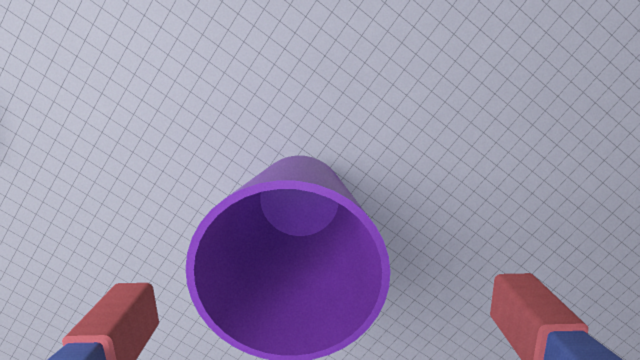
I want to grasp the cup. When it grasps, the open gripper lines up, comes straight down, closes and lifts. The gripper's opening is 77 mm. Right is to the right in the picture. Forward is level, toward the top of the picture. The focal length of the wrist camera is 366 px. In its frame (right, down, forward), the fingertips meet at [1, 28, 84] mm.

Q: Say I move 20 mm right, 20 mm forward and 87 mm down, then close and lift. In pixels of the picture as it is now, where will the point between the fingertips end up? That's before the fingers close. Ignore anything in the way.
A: [365, 143]

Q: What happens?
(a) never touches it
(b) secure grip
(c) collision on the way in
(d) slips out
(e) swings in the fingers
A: a

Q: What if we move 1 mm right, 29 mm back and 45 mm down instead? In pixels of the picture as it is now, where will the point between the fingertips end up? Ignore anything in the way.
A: [325, 295]

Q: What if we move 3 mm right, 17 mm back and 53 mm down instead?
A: [330, 256]
